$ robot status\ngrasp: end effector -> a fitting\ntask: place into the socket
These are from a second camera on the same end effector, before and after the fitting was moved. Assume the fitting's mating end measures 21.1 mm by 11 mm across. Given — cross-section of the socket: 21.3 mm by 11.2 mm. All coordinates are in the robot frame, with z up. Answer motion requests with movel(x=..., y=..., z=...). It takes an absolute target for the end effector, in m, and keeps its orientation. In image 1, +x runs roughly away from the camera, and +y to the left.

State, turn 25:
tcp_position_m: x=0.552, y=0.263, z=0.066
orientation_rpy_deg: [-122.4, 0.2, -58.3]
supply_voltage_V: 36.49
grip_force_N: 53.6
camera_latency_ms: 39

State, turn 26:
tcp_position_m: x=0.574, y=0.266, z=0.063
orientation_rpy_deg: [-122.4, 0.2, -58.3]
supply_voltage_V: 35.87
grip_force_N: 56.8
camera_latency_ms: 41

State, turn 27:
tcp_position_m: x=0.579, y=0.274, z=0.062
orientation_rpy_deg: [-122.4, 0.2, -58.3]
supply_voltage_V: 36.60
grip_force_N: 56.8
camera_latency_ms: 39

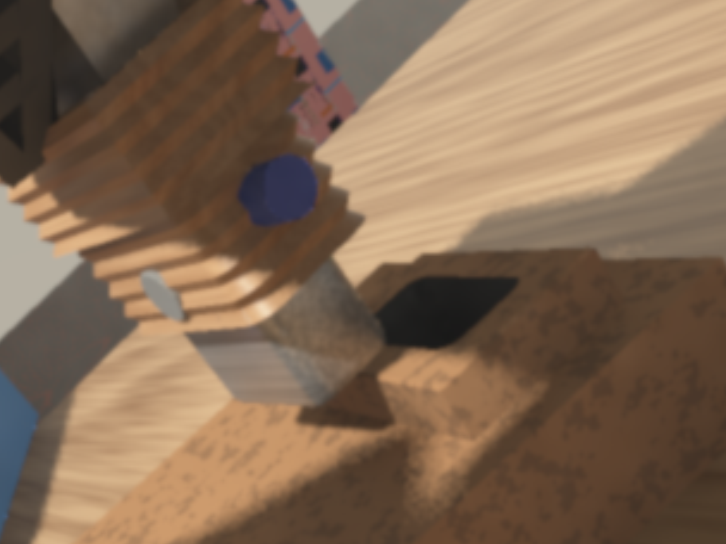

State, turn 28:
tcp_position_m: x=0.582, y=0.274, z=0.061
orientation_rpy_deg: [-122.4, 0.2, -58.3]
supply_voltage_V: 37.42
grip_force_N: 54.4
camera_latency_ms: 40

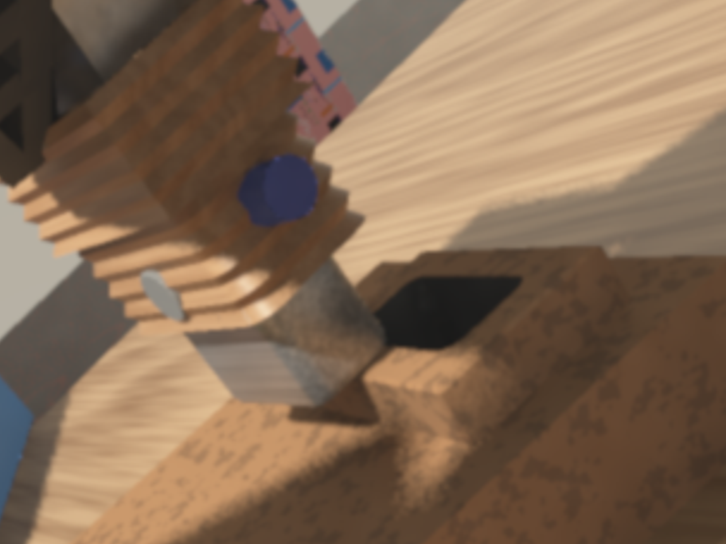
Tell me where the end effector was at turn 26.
x=0.574, y=0.266, z=0.063

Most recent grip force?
54.4 N

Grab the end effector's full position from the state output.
x=0.582, y=0.274, z=0.061

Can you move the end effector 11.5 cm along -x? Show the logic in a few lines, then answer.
Now at x=0.582, y=0.274, z=0.061
Move by x=-0.115, y=0.000, z=0.000
x: 0.582 - 0.115 = 0.467
y: 0.274 + 0.000 = 0.274
z: 0.061 + 0.000 = 0.061
Final answer: movel(x=0.467, y=0.274, z=0.061)
